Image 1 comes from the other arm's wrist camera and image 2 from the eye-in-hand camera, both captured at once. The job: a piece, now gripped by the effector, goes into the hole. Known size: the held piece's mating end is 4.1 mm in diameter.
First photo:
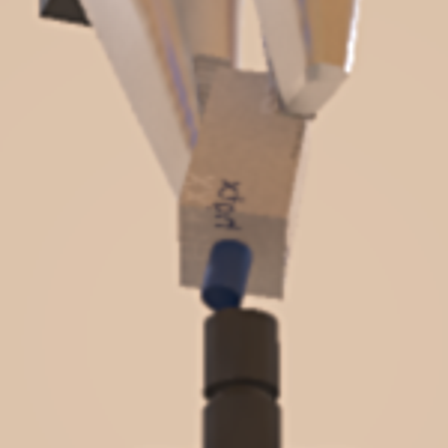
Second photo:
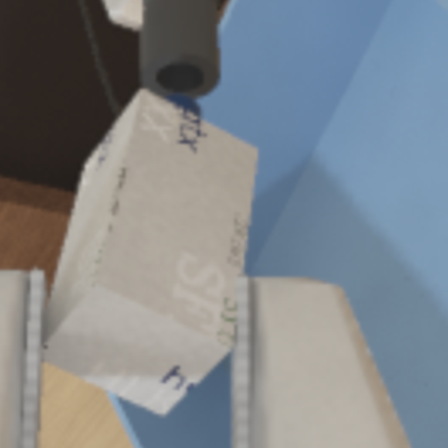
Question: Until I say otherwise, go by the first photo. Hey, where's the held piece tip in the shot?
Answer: (221, 299)

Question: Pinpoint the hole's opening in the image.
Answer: (241, 325)

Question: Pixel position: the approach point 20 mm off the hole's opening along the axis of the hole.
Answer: (239, 149)

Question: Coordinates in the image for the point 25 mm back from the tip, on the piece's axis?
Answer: (260, 129)

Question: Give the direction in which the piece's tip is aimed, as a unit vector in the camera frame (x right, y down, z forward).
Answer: [-0.16, 0.75, -0.64]

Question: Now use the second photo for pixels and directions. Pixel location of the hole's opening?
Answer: (180, 77)

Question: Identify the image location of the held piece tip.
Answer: (179, 111)

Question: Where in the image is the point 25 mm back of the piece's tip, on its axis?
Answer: (136, 325)

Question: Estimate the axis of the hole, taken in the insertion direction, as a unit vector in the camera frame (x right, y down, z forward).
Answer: [0.02, -0.81, 0.59]

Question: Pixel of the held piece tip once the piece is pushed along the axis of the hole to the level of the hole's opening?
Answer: (179, 91)

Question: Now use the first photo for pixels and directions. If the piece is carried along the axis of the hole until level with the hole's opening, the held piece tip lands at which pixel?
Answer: (221, 320)

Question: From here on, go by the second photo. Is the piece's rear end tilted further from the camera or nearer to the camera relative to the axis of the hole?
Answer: nearer

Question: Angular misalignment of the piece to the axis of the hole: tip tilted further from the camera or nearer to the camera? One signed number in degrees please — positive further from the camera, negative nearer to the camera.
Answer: 15.0

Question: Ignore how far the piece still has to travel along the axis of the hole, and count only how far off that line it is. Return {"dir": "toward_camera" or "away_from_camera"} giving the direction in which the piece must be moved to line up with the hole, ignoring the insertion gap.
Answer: {"dir": "toward_camera"}

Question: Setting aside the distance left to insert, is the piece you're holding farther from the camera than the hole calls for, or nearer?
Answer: Farther

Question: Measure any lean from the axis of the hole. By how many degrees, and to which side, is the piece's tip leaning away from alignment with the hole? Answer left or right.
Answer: 7.2 degrees, right

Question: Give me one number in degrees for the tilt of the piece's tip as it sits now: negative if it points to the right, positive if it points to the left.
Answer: -7.2°

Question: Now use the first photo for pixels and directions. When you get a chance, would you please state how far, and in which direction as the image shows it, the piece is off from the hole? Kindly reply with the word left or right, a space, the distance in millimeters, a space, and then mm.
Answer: left 1.8 mm

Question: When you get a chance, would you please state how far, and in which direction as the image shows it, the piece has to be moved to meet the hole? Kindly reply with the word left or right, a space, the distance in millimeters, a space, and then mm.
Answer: right 1.8 mm
